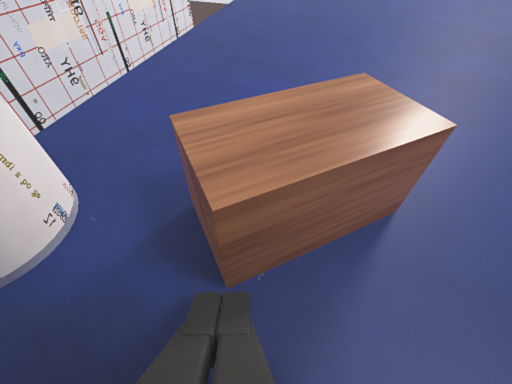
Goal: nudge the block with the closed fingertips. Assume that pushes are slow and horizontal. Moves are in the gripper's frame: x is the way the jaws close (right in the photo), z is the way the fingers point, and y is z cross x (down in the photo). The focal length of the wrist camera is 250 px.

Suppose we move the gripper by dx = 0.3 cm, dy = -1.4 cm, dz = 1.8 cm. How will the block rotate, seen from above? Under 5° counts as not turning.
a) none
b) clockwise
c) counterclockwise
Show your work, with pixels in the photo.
The push goes from (223, 306) to (233, 249).
In the photo, it goes mostly up.
The center of mass is at (301, 171). Projected to the push's height, it's at (296, 195).
The push's line passes left of the center of mass.
Pushing up, left of the center of mass, turns it clockwise.
Answer: b
